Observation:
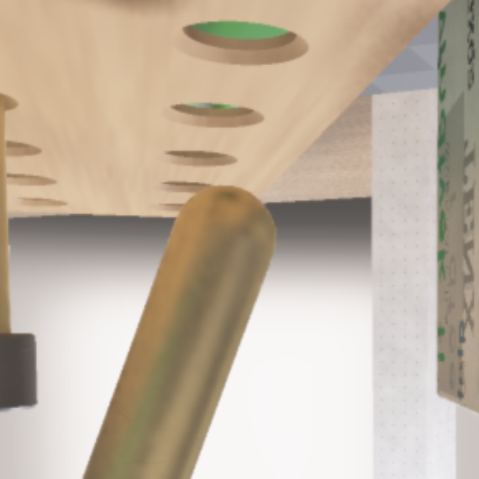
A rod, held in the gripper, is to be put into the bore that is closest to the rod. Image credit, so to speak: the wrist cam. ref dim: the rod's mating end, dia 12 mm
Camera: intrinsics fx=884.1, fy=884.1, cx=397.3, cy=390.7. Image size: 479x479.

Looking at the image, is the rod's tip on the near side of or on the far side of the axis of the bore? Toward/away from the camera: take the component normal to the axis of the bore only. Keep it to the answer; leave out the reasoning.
far side
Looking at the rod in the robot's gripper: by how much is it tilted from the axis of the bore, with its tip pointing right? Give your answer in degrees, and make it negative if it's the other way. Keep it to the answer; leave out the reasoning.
20
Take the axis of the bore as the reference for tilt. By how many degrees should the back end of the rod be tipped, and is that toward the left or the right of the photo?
20°, toward the right.
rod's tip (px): [242, 190]
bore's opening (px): [240, 44]
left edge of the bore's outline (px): [182, 41]
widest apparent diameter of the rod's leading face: 21 px
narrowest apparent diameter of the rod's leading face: 3 px
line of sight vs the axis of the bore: 73 degrees
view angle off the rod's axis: 83 degrees
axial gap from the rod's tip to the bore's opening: 16 mm
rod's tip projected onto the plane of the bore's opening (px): [240, 48]
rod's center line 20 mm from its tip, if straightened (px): [244, 358]
